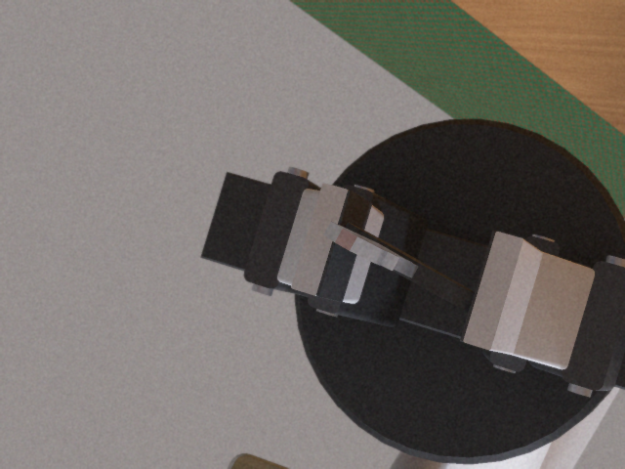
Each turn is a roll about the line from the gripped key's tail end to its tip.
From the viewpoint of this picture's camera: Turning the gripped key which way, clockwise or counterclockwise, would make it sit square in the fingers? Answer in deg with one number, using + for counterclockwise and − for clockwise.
13

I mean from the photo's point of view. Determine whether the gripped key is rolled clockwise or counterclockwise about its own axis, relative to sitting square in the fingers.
clockwise
